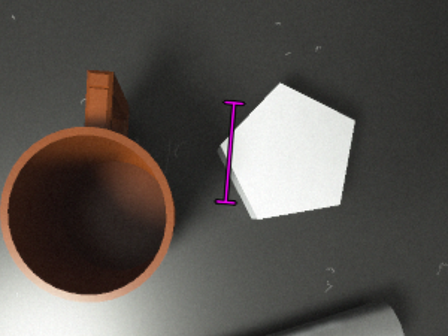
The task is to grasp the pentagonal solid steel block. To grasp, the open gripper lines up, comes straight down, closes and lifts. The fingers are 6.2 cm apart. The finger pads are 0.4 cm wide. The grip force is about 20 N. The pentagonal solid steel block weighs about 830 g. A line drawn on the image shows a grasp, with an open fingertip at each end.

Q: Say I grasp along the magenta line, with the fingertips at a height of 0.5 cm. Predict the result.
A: It slips out as the fingers close.
